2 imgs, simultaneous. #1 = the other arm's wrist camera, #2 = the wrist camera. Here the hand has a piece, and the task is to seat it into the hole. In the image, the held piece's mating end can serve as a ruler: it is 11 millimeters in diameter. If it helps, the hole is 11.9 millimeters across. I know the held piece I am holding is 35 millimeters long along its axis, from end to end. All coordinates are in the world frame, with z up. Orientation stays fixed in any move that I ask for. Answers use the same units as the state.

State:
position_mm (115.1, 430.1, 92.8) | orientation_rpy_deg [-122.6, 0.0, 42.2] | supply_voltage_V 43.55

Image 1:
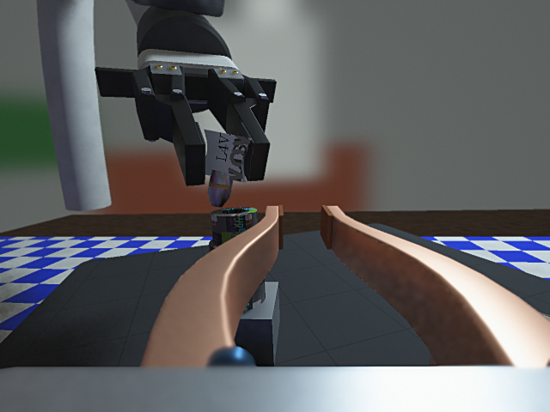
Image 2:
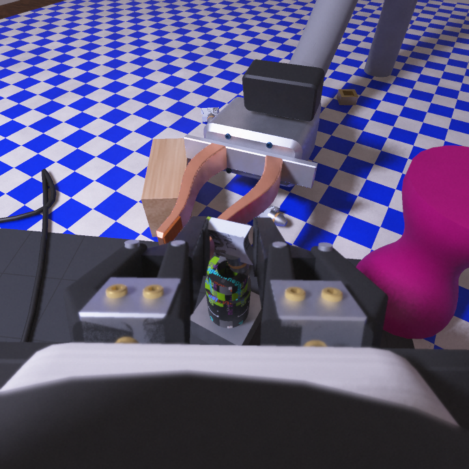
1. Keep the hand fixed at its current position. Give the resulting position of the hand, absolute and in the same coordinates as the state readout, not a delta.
(115.1, 430.1, 92.8)
